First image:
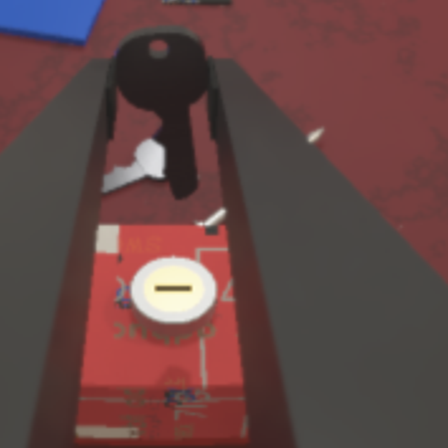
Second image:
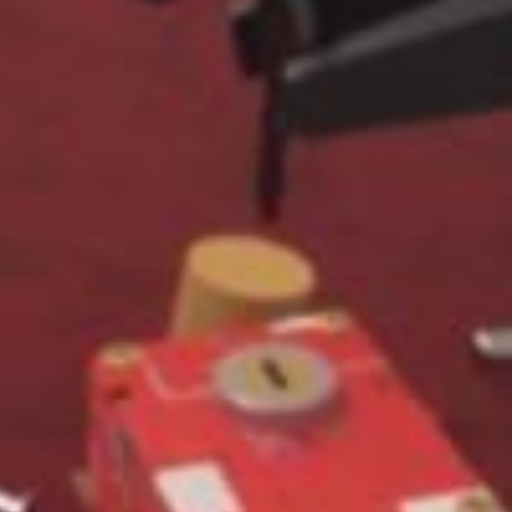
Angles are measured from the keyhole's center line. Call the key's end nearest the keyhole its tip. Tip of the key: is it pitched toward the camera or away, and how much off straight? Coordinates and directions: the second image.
Away, 7.5°
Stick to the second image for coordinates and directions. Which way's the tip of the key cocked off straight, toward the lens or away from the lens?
Away
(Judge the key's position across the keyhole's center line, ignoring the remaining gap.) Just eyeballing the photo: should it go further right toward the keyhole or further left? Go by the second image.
It should go further right.
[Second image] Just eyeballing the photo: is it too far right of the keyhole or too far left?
It's too far left.
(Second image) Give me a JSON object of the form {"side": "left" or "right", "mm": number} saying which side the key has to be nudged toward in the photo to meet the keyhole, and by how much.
{"side": "right", "mm": 3}
